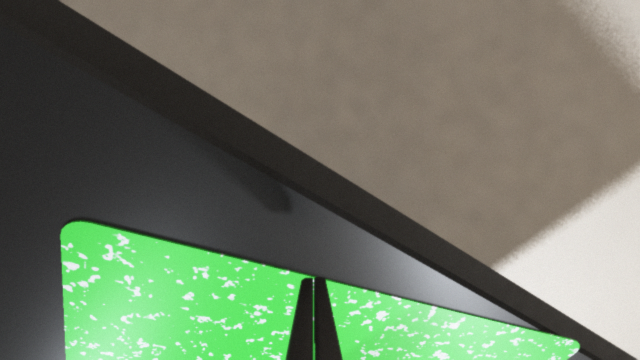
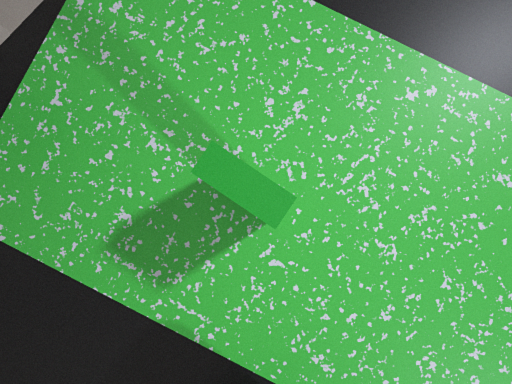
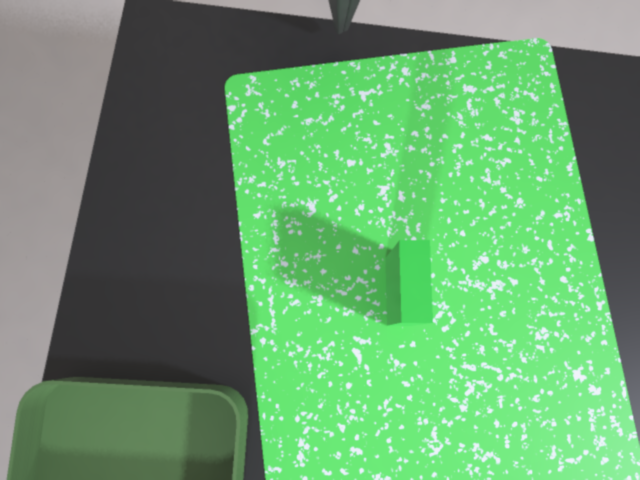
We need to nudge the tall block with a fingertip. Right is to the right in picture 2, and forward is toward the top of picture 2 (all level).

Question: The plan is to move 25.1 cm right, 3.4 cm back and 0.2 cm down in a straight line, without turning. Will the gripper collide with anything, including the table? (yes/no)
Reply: no
